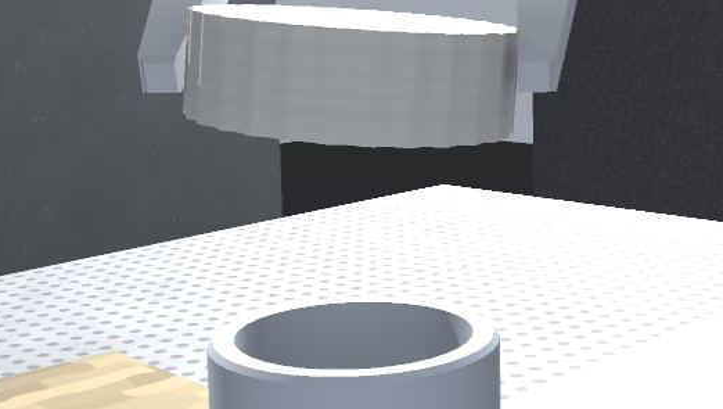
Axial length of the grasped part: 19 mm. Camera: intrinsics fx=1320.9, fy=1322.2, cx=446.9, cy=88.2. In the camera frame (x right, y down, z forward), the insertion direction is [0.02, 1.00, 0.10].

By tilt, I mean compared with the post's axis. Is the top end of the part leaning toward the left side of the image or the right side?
Right side
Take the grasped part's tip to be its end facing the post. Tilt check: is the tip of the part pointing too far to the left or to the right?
left
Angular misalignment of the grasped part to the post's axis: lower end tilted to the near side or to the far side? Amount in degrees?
1° to the far side
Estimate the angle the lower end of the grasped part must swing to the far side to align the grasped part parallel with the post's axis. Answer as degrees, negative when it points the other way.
-1
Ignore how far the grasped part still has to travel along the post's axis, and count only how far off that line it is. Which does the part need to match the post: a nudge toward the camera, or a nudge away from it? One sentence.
It needs a nudge away from the camera.
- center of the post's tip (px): (354,332)
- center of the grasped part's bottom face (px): (349,120)
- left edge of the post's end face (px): (213,338)
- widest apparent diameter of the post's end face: 279 px
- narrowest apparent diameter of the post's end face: 79 px
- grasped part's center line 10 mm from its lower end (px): (352,66)
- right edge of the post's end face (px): (492,327)
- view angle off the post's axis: 74°
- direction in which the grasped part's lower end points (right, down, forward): [-0.07, 0.99, 0.11]
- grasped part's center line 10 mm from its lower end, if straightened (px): (348,66)
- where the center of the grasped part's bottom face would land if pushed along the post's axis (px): (355,335)
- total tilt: 5°
